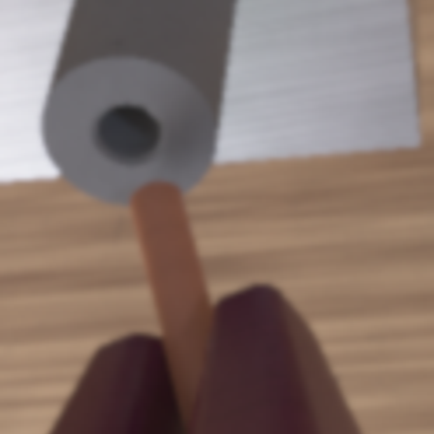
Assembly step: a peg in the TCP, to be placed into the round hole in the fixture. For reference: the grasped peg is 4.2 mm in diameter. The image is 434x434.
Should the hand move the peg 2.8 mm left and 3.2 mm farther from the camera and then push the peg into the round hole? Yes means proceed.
No. That move goes the wrong way. Tilt the peg's tail end 19.9 degrees left and 13.6 degrees closer to the camera, pivoting on its tip. Shift the peg 2.8 mm left and 3.2 mm closer to the camera. Then guide it straight in.

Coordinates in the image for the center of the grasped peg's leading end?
[154, 192]

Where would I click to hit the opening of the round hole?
[128, 134]

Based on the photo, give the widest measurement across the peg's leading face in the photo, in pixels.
39 px

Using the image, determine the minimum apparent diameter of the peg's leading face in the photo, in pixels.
23 px

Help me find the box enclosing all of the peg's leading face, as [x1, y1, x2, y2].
[134, 180, 173, 205]

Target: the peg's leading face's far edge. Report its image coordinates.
[150, 205]

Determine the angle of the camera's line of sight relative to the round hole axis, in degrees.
34.9 degrees

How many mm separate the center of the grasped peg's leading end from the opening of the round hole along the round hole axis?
2.5 mm

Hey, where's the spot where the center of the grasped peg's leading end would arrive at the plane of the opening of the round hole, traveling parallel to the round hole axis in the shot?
[157, 174]

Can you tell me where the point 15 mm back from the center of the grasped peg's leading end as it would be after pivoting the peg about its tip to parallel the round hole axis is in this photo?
[131, 317]
